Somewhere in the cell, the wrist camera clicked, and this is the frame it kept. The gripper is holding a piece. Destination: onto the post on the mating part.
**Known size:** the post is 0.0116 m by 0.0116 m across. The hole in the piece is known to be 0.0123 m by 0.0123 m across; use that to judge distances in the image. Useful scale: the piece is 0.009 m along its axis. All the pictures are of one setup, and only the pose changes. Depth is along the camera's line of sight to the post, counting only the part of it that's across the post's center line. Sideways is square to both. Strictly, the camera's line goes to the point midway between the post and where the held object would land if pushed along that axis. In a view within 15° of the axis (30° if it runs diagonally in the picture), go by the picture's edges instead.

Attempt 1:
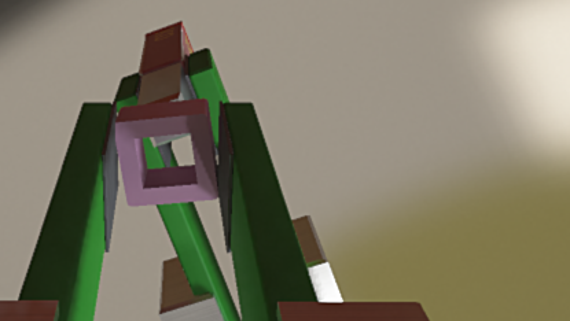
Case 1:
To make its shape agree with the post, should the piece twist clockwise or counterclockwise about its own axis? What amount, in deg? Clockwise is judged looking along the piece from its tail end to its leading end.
12° counterclockwise
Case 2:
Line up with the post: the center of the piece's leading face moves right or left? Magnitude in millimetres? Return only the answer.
1 mm left
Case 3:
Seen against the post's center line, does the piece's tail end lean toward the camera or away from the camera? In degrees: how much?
1° away
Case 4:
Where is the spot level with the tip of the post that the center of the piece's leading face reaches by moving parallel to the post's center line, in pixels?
[170, 127]
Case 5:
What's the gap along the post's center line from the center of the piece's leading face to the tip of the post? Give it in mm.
9 mm

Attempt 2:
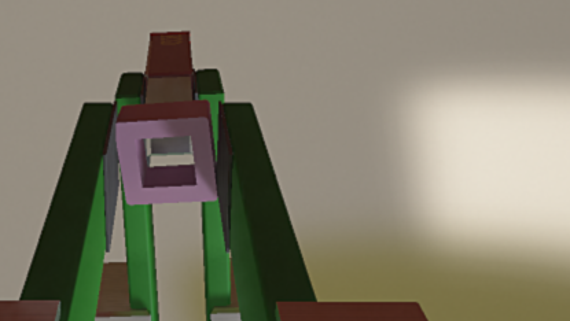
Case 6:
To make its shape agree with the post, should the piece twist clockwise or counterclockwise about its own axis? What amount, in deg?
4° clockwise
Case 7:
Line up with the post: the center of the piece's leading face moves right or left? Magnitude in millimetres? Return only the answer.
0 mm
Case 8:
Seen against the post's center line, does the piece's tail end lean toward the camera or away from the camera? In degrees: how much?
4° away
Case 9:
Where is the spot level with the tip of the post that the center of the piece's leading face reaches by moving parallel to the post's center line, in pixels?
[170, 136]
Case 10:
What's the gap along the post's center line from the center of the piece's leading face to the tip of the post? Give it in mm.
3 mm

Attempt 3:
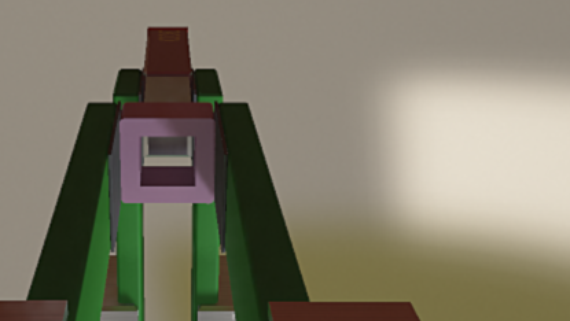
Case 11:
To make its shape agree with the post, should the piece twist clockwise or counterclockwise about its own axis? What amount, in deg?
0°
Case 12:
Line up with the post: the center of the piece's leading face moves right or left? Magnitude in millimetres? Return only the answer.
0 mm
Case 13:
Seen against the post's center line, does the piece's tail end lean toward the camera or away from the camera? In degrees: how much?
0°
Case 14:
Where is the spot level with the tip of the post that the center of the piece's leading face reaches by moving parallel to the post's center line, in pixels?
[167, 137]
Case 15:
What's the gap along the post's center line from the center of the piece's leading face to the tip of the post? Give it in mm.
3 mm

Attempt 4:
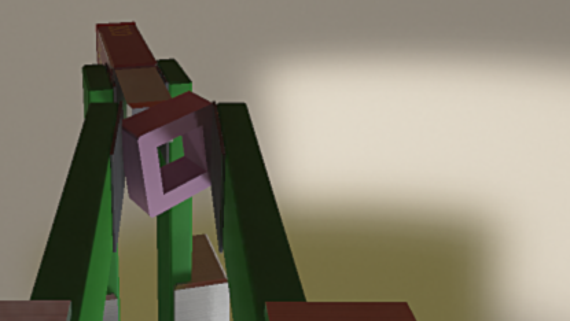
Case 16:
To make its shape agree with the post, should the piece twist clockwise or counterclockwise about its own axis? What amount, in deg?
8° clockwise
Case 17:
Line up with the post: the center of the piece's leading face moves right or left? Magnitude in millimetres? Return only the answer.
0 mm
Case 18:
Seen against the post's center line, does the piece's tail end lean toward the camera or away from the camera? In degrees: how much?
8° away
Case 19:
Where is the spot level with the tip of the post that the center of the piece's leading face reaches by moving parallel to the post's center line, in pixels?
[151, 124]
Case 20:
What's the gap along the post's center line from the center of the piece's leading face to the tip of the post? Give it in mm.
10 mm

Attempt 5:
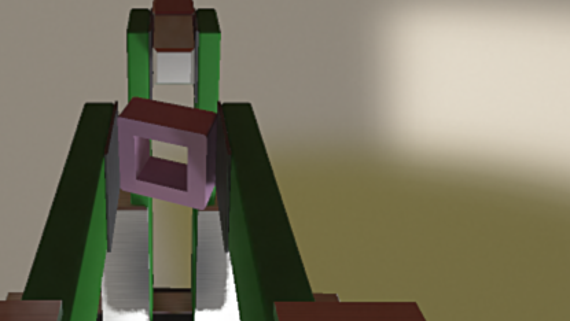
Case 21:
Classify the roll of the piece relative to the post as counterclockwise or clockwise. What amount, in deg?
0°
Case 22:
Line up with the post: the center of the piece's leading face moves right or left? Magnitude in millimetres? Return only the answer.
0 mm
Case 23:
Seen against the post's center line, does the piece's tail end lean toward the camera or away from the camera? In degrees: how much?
3° away
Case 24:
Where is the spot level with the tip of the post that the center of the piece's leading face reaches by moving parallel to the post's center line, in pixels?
[173, 73]
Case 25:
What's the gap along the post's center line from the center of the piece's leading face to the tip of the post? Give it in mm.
33 mm

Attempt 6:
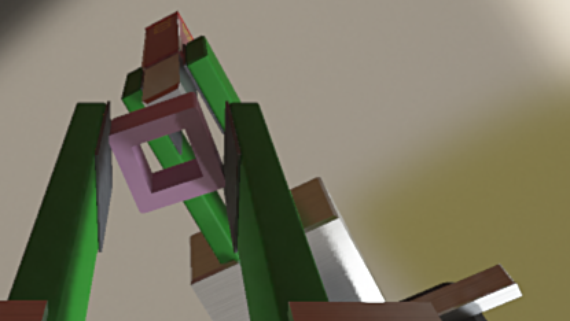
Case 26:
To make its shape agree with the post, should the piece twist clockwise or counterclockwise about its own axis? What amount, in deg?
8° counterclockwise
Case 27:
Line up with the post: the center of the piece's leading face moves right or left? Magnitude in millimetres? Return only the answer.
1 mm right
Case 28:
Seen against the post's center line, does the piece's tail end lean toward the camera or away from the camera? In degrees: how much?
0°
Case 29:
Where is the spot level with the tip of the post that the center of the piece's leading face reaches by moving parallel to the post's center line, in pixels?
[167, 105]
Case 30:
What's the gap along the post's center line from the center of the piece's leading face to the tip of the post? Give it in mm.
21 mm

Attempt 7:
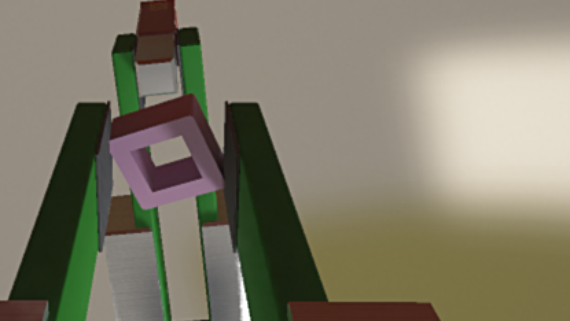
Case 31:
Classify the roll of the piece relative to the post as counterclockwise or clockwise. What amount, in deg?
17° counterclockwise
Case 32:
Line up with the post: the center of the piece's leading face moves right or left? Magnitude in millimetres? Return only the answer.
4 mm left
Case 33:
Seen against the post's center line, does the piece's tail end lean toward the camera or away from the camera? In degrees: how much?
10° away
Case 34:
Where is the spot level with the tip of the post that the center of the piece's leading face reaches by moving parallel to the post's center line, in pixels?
[168, 77]
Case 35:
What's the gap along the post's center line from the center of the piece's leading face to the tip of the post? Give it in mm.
39 mm

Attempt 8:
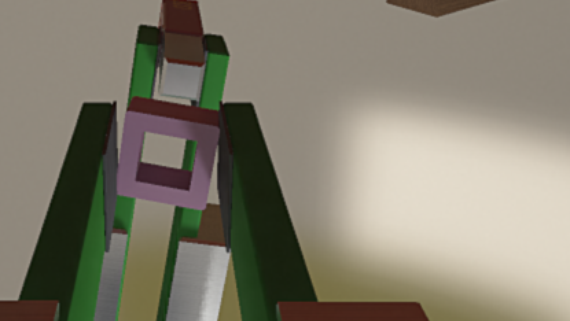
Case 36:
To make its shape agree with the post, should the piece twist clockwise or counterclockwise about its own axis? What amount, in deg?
0°
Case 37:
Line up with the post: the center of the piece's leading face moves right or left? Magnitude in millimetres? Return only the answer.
4 mm right
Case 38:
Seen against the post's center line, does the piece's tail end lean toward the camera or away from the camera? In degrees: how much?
1° toward
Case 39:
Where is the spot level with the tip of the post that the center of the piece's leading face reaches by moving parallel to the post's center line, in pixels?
[169, 92]
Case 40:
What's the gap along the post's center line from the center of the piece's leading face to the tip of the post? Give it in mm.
30 mm
